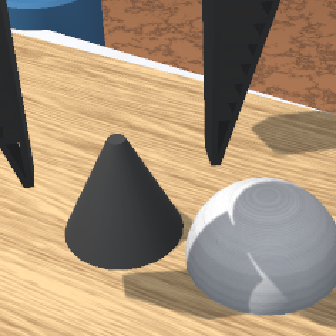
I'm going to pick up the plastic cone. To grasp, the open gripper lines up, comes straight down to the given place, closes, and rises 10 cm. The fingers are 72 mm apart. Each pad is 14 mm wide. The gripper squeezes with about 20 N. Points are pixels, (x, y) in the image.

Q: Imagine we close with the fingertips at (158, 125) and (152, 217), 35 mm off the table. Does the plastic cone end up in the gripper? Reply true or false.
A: false
